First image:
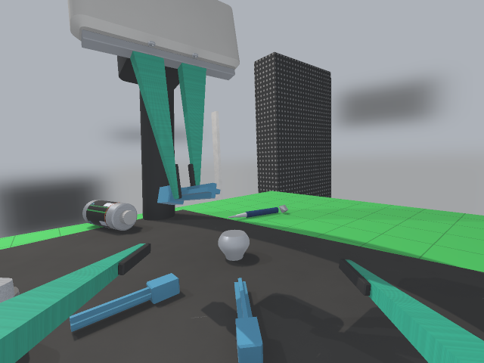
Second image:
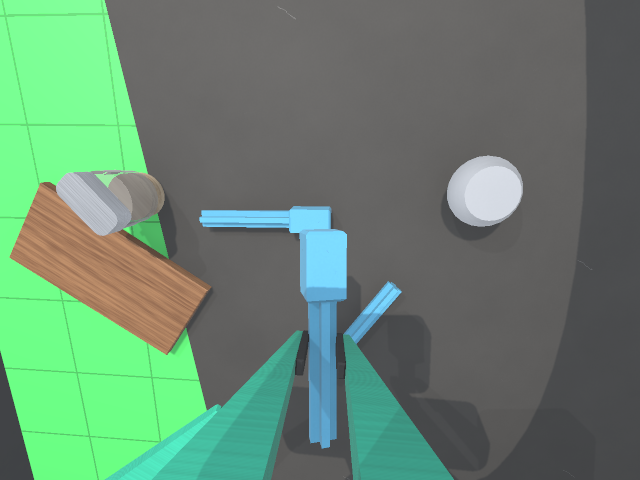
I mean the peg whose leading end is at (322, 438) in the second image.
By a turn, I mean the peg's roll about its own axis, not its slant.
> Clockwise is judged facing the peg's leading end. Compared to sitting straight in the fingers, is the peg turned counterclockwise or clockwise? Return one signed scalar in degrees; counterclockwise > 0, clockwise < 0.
-15
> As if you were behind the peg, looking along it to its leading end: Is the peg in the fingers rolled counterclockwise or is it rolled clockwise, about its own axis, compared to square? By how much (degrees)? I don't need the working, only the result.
15° counterclockwise
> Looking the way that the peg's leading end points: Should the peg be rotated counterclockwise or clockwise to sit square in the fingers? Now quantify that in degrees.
15° clockwise
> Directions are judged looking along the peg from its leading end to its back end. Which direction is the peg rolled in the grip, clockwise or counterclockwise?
Clockwise
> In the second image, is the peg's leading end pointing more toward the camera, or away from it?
Away
